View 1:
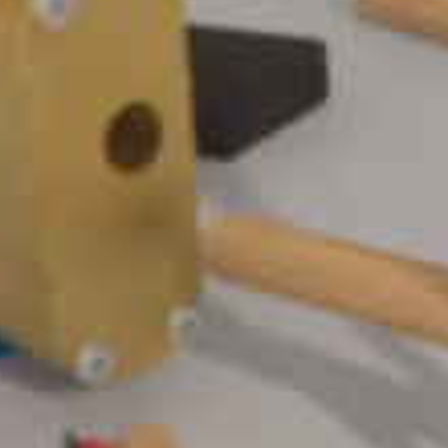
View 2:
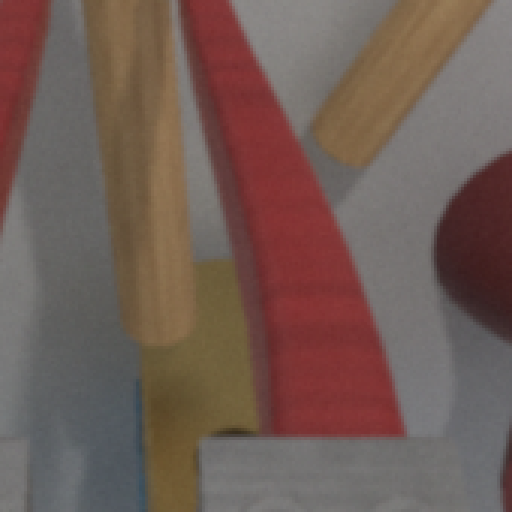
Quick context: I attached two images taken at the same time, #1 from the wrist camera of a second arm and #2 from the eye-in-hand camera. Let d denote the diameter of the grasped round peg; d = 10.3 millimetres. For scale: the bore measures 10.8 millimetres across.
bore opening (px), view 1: (133, 138)
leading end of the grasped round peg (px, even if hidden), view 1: (221, 245)
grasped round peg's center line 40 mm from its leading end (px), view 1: (427, 301)
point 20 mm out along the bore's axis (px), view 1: (222, 171)
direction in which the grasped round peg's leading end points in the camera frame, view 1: [-0.60, -0.28, 0.75]
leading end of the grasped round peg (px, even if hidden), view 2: (159, 320)
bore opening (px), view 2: (236, 461)
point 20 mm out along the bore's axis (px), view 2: (237, 348)
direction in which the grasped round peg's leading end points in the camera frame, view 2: [0.09, 0.83, 0.55]
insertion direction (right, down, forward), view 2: [0.03, 0.87, 0.50]
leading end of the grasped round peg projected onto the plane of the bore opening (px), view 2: (160, 363)
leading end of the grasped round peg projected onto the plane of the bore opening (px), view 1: (187, 231)

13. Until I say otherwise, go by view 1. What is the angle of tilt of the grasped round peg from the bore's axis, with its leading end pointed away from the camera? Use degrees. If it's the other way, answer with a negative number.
-1

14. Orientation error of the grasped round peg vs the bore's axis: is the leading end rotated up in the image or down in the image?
down

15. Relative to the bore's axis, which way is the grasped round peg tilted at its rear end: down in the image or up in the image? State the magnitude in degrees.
up, 5°

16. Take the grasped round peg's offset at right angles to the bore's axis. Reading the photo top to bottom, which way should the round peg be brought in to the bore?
Toward the top

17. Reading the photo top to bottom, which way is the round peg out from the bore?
Toward the bottom

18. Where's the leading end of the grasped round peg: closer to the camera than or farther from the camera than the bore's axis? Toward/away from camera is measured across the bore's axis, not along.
farther

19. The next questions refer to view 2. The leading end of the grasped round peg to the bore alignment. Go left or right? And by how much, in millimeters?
right, 9.9 mm

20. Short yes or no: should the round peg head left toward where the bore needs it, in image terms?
No

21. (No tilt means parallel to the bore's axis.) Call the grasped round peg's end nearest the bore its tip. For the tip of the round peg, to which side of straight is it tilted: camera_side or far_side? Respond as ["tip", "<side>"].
["tip", "far_side"]

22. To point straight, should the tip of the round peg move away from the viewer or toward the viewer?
toward
